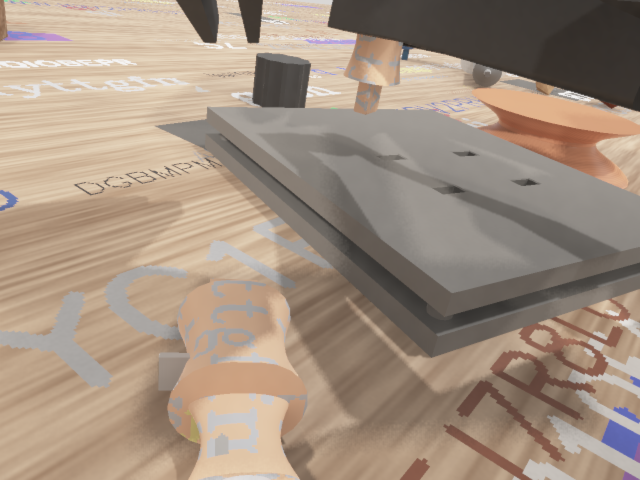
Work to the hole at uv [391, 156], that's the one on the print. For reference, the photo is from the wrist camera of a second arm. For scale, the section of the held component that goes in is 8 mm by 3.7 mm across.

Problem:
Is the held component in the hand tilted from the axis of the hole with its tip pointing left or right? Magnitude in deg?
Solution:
left, 1 degree
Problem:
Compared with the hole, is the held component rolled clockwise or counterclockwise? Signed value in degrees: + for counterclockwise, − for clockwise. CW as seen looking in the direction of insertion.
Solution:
30
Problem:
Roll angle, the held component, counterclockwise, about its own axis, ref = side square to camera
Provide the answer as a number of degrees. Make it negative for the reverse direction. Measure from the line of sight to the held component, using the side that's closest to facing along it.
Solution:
-21
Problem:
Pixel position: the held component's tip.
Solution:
(365, 111)
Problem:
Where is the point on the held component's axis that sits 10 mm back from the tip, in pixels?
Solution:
(372, 74)
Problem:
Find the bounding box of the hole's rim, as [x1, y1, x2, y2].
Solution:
[375, 153, 407, 160]
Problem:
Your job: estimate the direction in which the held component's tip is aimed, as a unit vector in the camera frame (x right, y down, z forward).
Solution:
[-0.16, 0.88, 0.45]
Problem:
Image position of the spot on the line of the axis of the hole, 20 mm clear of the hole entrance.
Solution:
(407, 85)
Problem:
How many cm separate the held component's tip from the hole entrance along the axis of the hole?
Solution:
1.13 cm
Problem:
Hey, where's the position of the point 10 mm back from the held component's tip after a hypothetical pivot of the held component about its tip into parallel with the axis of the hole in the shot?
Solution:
(372, 74)
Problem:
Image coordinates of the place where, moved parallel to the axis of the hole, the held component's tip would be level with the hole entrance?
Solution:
(357, 150)
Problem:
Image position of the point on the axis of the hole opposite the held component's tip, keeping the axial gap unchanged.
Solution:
(400, 117)
